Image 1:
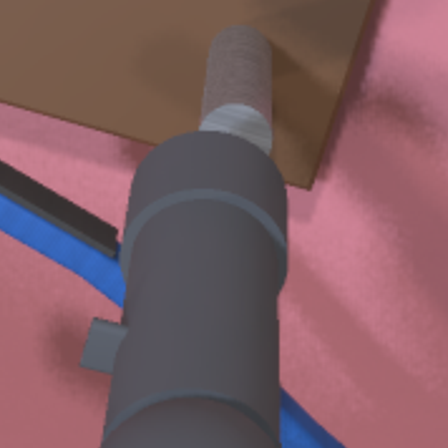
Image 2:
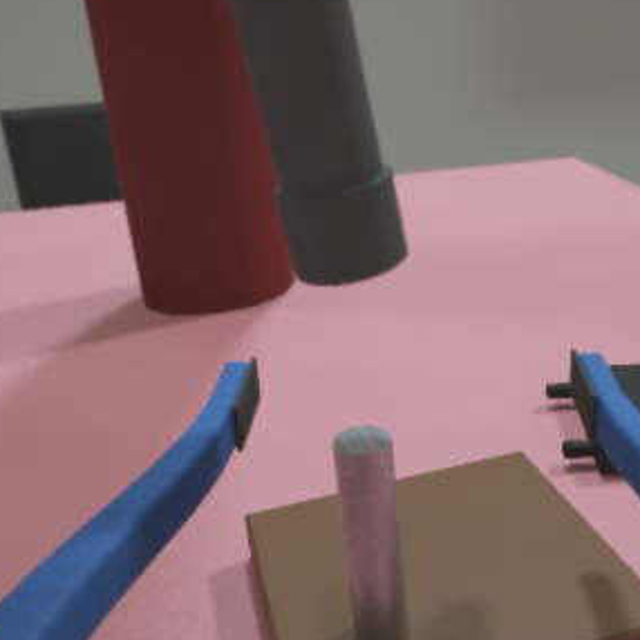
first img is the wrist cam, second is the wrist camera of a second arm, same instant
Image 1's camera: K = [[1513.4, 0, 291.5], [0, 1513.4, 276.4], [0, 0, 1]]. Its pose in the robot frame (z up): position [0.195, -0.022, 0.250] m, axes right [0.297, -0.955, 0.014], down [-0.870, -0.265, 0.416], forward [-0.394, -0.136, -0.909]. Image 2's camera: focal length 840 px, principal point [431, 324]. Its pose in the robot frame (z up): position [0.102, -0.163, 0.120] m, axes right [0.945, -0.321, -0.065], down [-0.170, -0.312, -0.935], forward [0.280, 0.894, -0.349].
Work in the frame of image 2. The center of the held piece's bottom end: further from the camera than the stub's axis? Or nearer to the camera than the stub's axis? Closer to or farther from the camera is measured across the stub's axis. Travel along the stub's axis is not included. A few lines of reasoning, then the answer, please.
Image 2: leading end at [352, 263], stub at [361, 439]
Image 1: leading end at [208, 199], stub at [235, 139]
Let g be the gap along the axis, d the offset away from image 2's camera, and s the offset to the right in image 2
s ≈ 1.4 mm
In image 2 it looks 28.2 mm out along the axis: 0.88 g + 0.47 d = 28.2
In image 1 it looks -2.7 mm across the axis (right is positive): -0.91 d + 0.42 s = -2.7
Solving: g = 30.1 mm, d = 3.6 mm
=> Further
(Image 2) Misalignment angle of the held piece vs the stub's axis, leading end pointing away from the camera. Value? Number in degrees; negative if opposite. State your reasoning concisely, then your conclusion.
If it were straight, the held piece would be seen about 74° from end-on
It's seen about 70° from end-on
Its rear end leans 74 - 70 = 4° nearer to the camera, so its leading end points further from the camera
=> 4
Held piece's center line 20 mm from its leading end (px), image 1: [202, 292]
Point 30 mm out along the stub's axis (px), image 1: [230, 223]
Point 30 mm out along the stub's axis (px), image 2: [343, 270]
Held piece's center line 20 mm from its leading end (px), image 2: [323, 141]
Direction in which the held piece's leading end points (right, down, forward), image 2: [0.18, 0.89, 0.42]
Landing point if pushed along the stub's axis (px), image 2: [369, 428]
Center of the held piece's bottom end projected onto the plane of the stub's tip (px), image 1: [216, 118]
